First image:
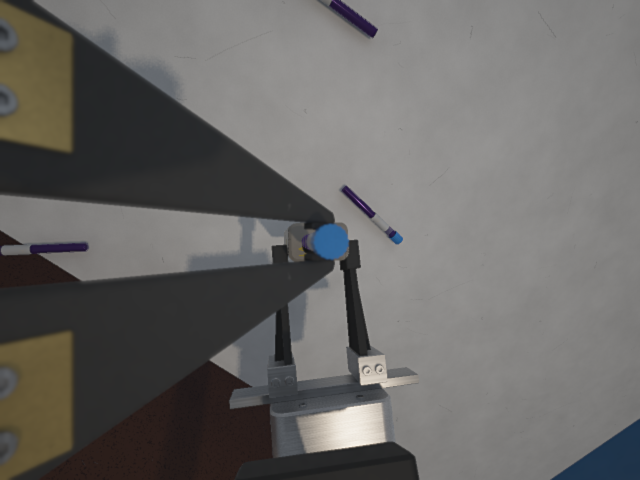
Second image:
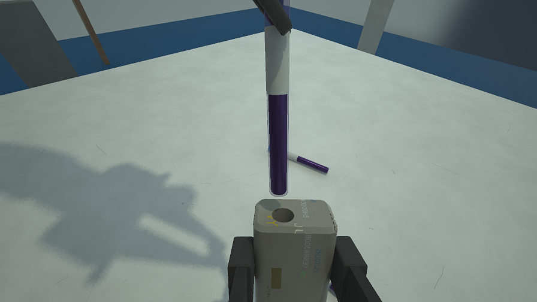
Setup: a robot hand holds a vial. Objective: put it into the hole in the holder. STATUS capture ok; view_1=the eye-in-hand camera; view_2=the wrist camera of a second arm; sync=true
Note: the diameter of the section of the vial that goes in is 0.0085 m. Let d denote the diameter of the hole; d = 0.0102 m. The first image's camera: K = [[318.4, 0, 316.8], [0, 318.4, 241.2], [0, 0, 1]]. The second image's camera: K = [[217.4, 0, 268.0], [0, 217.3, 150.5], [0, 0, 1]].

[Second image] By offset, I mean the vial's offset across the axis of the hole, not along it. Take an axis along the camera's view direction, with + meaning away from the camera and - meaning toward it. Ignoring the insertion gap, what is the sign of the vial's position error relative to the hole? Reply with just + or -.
+

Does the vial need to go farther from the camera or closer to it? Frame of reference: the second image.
Closer to the camera, by 3 mm.

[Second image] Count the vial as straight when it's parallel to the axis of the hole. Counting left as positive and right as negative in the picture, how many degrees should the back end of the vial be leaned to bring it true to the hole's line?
-2°

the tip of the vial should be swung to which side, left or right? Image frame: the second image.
left
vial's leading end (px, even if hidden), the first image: (308, 241)
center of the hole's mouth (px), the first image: (310, 246)
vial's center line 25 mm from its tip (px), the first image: (312, 241)
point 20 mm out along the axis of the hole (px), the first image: (314, 247)
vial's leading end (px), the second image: (278, 192)
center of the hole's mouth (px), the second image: (283, 214)
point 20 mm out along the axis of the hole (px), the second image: (284, 176)
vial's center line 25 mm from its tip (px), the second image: (278, 140)
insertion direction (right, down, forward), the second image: [0.00, 0.93, 0.38]
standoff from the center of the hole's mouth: 10 mm
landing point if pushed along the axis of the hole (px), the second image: (278, 210)
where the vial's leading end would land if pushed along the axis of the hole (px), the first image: (306, 241)
